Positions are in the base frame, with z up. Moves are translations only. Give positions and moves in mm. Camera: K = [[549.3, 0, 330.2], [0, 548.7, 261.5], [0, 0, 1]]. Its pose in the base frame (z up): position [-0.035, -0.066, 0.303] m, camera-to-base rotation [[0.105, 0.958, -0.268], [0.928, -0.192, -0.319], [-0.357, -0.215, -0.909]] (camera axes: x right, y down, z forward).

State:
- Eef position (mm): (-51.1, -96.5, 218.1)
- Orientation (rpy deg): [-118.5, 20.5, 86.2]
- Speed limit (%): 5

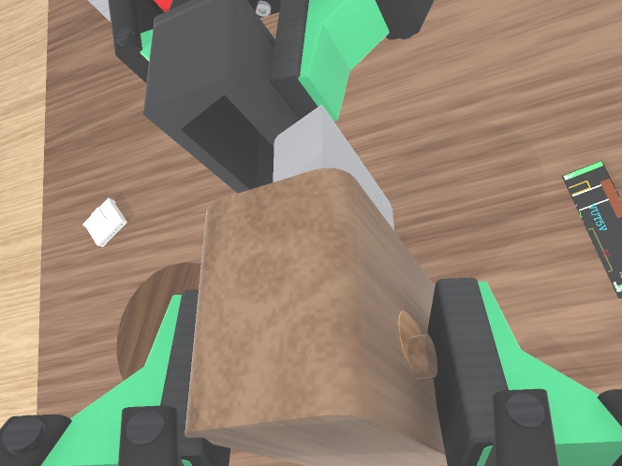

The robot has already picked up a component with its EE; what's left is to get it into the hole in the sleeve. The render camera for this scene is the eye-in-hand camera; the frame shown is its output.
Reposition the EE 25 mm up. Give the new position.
(-51.1, -96.5, 243.1)
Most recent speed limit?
5%
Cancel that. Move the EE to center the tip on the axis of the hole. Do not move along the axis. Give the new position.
(-50.9, -116.2, 216.7)
